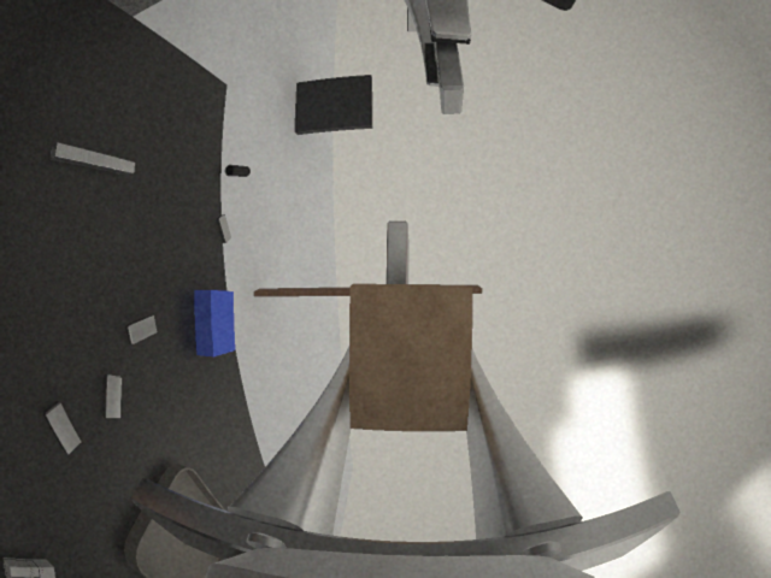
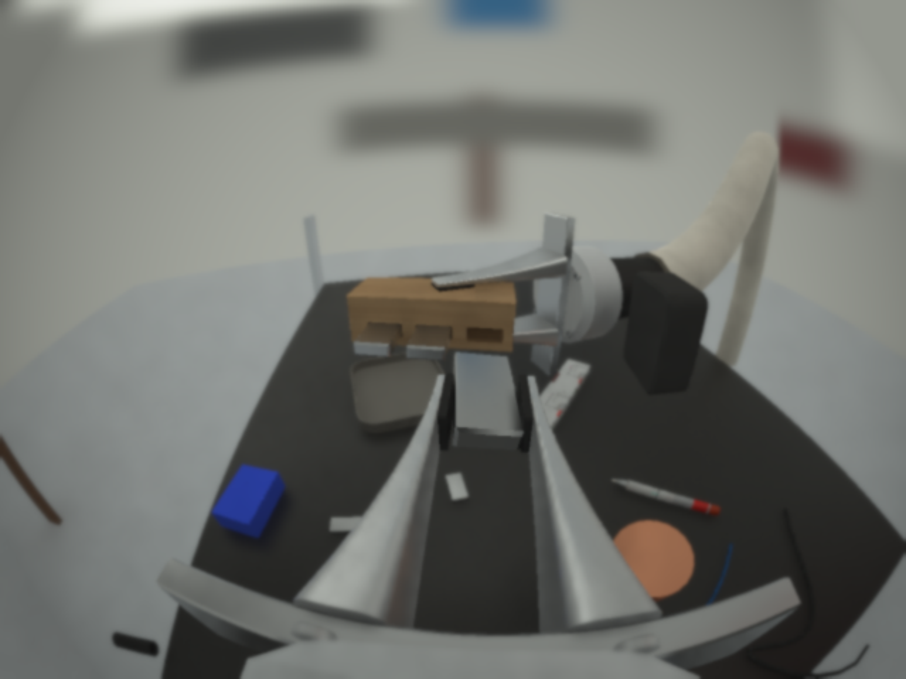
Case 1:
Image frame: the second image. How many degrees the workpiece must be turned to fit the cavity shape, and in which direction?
5.7° counterclockwise
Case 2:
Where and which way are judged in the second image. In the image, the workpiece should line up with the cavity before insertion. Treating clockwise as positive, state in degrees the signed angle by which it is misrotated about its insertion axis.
+5.7°
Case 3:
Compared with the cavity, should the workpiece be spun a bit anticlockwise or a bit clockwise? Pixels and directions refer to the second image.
anticlockwise
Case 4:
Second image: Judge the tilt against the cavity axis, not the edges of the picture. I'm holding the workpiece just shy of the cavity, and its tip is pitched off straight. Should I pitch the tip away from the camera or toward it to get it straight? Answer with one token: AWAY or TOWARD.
AWAY
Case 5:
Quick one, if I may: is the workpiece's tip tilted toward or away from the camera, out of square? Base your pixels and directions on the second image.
Toward
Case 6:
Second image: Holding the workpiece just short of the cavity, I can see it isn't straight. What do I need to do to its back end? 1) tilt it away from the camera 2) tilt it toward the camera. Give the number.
2
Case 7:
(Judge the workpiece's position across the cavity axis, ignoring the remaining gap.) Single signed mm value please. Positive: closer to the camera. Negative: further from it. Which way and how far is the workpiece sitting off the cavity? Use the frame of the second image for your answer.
16.4
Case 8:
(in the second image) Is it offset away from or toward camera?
Toward
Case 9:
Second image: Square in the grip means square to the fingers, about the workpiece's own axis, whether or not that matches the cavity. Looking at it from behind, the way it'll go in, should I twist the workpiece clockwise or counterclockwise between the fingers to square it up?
counterclockwise
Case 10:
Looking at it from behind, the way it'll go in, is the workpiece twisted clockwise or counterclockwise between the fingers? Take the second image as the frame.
clockwise
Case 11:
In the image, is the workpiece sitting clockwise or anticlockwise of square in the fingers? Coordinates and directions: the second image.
clockwise
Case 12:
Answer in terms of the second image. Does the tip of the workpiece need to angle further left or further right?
Further right
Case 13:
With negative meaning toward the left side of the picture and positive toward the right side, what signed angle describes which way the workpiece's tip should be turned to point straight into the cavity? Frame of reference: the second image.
+6.3°
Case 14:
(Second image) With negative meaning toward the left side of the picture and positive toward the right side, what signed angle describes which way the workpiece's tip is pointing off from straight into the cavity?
-6.3°
